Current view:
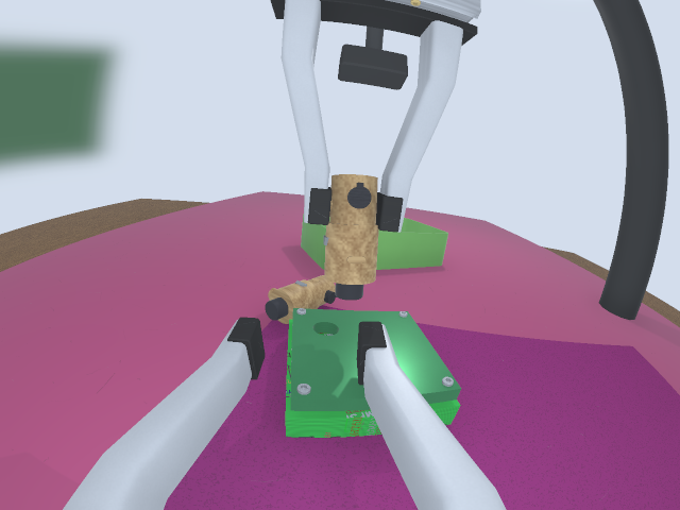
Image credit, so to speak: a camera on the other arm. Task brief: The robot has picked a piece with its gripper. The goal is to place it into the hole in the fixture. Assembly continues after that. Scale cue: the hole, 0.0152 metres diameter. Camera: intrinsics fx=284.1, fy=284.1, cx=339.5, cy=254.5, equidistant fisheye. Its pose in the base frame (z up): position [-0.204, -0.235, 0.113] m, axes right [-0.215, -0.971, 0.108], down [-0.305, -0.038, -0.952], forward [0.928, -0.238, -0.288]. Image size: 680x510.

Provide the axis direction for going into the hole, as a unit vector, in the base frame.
[0.00, 0.00, -1.00]
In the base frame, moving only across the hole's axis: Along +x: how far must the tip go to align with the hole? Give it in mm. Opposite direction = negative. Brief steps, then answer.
Move right ≈ -10.6 mm, along [-0.26, -0.97, 0.00]
Move farther from the camera ≈ 4.6 mm, along [0.97, -0.26, 0.00]
x: -10.6 × -0.26 + 4.6 × 0.97 = 7.2 mm
=> 7.2
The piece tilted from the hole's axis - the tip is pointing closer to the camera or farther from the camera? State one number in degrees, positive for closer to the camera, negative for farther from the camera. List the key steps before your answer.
If it were straight, the piece would be seen about 65° from end-on
It's seen about 72° from end-on
Its top leans 72 - 65 = 7° farther from the camera, so its tip points closer to the camera
=> 7
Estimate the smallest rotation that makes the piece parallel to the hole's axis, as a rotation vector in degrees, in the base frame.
[2, -8, 0]
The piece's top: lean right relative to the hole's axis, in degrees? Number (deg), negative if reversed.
-4
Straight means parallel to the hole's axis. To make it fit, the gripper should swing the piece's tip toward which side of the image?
Left
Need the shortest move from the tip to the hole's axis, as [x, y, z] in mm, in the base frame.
[7.2, 9.0, 0.0]
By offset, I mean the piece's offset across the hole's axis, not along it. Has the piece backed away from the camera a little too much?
No
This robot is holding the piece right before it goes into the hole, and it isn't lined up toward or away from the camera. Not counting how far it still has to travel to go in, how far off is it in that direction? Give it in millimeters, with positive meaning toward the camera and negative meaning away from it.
+4.6 mm
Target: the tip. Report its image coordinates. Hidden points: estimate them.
[349, 296]
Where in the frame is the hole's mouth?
[326, 328]
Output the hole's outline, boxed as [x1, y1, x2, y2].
[313, 321, 338, 335]
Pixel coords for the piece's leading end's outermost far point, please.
[349, 292]
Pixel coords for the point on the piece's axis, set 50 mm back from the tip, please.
[353, 200]
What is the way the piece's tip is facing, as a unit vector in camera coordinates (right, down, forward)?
[-0.04, 0.99, 0.17]
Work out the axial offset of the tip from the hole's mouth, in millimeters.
24.7 mm
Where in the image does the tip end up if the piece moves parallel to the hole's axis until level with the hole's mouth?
[343, 334]
